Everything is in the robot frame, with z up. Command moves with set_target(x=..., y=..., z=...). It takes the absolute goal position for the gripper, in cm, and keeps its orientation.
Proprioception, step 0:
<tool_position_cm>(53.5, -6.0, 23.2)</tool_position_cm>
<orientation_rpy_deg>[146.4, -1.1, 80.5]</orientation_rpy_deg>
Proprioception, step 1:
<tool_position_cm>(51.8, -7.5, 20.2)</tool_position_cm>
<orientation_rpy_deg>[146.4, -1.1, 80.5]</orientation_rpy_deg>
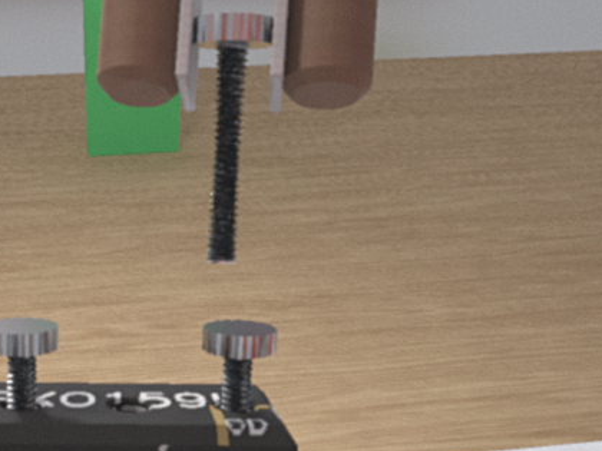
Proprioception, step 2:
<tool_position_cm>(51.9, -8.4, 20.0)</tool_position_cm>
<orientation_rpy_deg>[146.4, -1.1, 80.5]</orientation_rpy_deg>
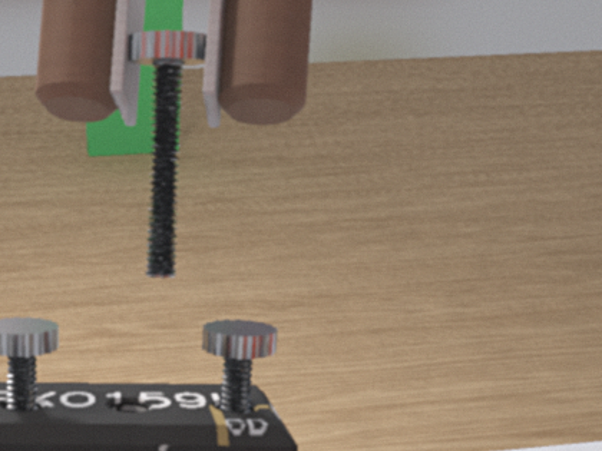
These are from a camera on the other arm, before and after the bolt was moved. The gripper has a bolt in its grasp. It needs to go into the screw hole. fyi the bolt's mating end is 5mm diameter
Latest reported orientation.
[146.4, -1.1, 80.5]

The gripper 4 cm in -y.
set_target(x=51.9, y=-12.4, z=20.0)

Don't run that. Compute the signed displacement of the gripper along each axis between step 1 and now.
(0.1, -0.9, -0.2)
